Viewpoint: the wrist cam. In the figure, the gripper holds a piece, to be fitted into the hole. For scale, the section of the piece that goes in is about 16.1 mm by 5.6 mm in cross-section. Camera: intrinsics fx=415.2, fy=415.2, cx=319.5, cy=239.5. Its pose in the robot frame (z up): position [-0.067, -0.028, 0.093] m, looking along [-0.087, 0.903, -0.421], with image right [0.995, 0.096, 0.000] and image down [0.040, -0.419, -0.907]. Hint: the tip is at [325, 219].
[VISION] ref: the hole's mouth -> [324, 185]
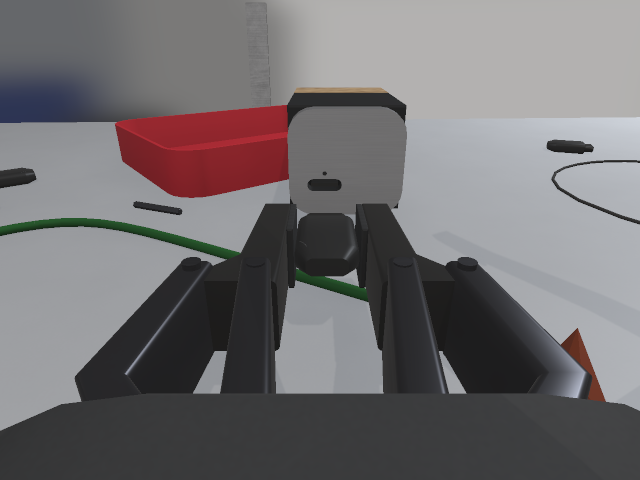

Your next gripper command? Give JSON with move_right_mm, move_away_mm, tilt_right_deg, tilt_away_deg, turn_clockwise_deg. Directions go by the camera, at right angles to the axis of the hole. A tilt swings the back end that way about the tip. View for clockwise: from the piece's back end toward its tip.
{"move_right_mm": 0.0, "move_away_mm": 0.0, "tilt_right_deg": 0, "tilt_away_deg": 0, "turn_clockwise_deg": 0}
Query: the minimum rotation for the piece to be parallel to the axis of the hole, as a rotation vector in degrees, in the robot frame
[0, 0, 0]
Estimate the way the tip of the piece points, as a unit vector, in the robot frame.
[-0.09, 1.00, 0.00]
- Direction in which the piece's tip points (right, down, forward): [0.00, -0.42, 0.91]
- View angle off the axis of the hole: 17°
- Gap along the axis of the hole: 44 mm
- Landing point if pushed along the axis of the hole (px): [324, 185]
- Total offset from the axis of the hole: 0 mm
